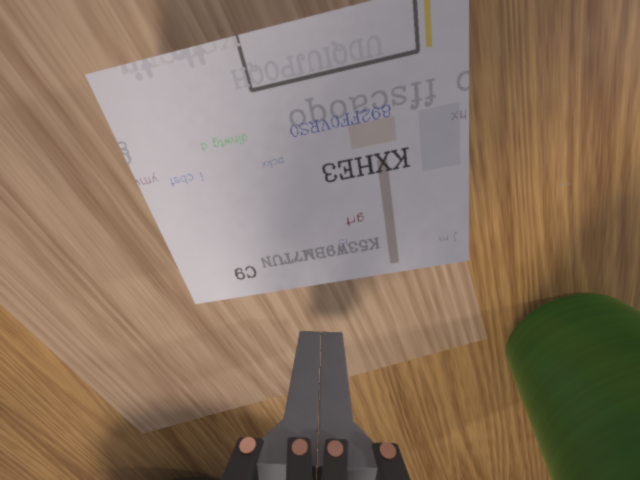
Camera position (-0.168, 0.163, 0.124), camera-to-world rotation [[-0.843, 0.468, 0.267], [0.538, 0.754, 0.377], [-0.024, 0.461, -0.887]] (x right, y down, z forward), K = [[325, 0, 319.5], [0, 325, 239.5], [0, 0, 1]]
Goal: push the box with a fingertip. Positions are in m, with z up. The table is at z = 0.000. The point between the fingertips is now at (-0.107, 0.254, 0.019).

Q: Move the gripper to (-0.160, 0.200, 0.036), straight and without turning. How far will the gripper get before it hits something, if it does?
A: About 0.040 m

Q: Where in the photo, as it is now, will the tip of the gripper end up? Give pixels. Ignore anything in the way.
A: (374, 207)

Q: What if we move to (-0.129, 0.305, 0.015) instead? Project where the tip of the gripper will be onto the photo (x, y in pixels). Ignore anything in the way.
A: (412, 391)
